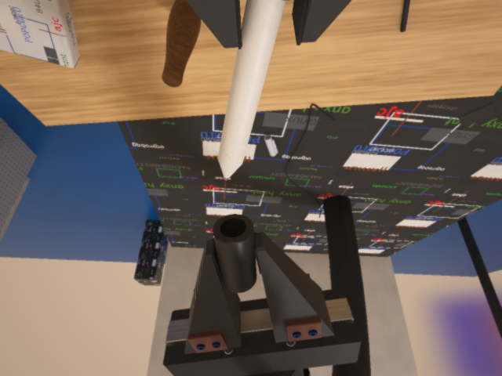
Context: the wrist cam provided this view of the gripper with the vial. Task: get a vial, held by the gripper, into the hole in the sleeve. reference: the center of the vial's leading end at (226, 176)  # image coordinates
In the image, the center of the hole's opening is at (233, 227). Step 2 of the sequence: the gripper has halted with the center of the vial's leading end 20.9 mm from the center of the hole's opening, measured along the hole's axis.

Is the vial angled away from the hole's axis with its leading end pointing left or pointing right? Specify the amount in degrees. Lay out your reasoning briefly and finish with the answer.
Leading end at (226, 176)
50 mm back along its center line: (262, 14)
If it were straight, that would be at (203, 4)
The difference has a component of 55.7 px right
At about 4.32 px/mm, that's 55.7 / 4.32 = 12.9 mm
Its back end leans asin(12.9 / 50) = 15° that way, so its leading end points left
Final answer: 15° left
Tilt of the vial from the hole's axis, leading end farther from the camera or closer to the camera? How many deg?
8° farther
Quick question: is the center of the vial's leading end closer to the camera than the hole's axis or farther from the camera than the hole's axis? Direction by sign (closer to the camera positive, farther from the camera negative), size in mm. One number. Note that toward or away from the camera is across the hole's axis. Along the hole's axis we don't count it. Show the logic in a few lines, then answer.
Leading end at (226, 176), hole at (233, 227)
Gap along the axis ≈ 20.9 mm
Pushed straight in, it lands at (232, 218)
Its miss has a component of 8.7 px farther from the camera
Scale that way ≈ 1.84 px/mm
Offset = 8.7 / 1.84 = 4.7 mm
Final answer: -4.7
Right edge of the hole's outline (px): (246, 225)
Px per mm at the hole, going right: 2.6
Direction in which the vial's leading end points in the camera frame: [-0.22, 0.70, 0.68]
